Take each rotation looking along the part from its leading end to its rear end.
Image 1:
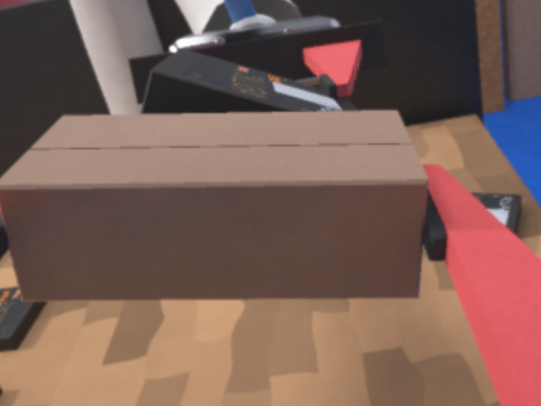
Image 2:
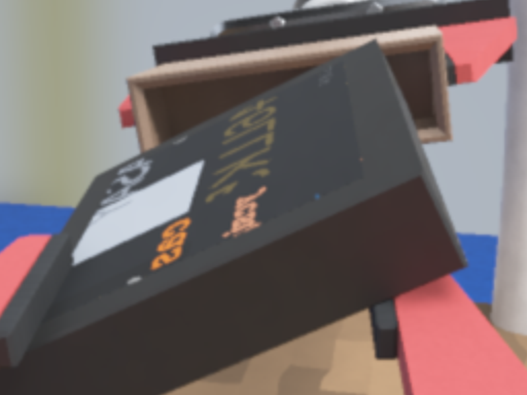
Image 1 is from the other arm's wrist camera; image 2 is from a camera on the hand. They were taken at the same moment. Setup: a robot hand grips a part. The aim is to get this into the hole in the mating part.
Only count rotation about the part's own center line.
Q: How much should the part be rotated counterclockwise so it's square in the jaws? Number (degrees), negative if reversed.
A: 25
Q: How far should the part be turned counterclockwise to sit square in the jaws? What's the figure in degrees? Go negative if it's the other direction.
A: 25
